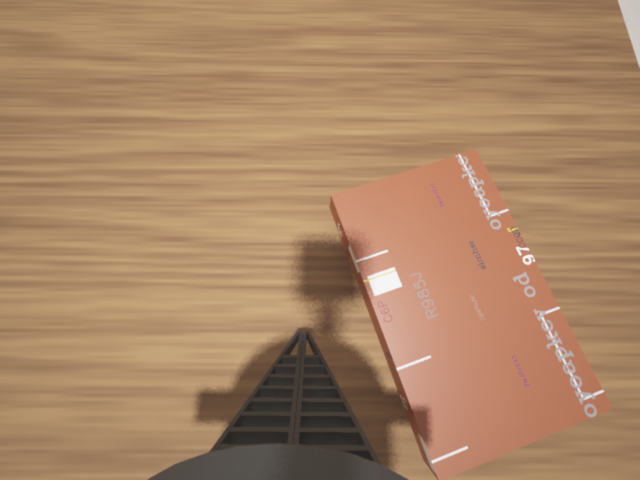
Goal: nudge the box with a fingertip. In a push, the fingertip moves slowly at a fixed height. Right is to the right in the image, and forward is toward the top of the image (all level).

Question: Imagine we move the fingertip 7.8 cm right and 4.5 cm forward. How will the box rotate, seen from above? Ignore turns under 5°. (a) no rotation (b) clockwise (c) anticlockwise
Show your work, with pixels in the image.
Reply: The push goes from (303, 334) to (441, 252).
In the image, it goes mostly right.
The center of mass is at (451, 294).
The push's line passes above the center of mass.
Pushing right, above the center of mass, turns it clockwise.
Answer: b
